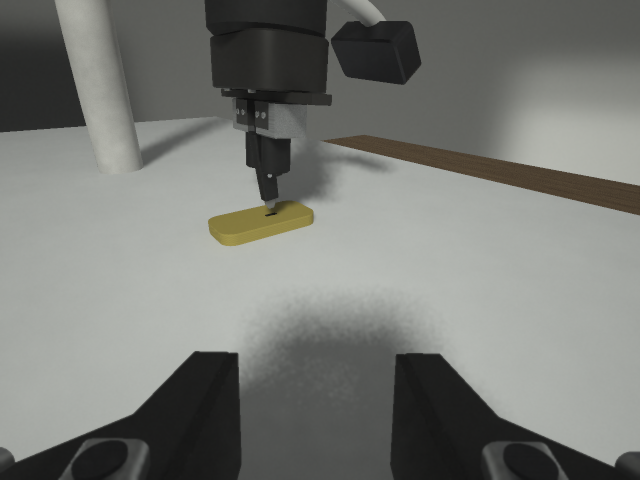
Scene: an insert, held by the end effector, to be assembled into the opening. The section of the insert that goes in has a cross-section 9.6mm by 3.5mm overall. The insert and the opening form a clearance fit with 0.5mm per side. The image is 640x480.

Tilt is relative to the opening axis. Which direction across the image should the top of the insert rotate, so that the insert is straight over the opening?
Right
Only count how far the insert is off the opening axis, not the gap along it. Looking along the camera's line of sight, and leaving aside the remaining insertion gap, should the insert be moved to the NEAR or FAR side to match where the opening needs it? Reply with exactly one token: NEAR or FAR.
FAR
